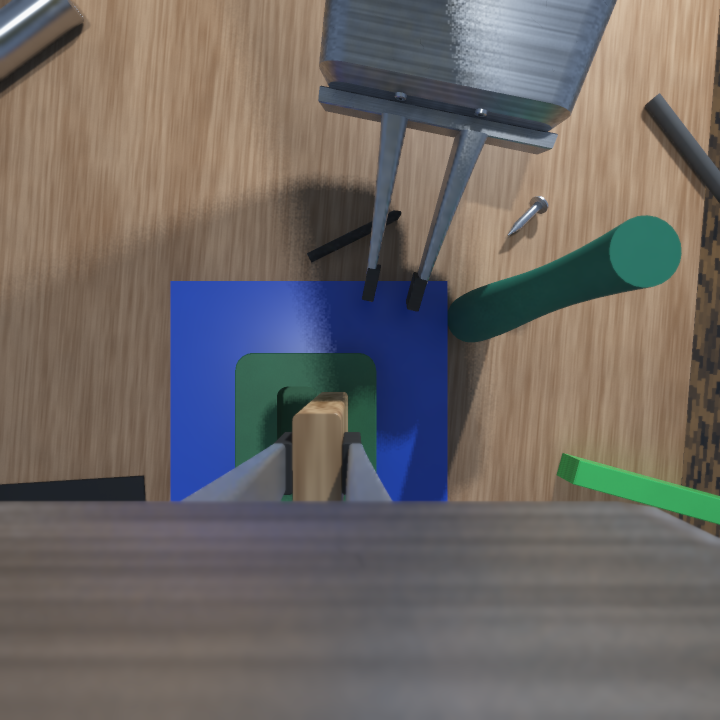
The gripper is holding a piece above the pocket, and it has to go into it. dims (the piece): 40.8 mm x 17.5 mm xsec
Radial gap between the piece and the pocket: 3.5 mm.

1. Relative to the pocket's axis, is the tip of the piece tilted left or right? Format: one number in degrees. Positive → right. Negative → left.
+1
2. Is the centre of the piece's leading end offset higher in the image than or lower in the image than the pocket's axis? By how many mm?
0 mm
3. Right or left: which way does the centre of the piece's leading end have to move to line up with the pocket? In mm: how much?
left, 22 mm
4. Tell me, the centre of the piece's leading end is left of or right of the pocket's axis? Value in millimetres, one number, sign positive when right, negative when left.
+22
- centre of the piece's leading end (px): [333, 425]
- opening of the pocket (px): [297, 426]
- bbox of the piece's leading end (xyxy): [318, 391, 347, 459]
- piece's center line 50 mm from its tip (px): [324, 449]
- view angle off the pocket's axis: 15°
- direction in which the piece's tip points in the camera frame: [0.01, -0.01, 1.00]
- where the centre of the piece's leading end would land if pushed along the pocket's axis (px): [333, 425]
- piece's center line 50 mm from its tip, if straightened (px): [325, 448]
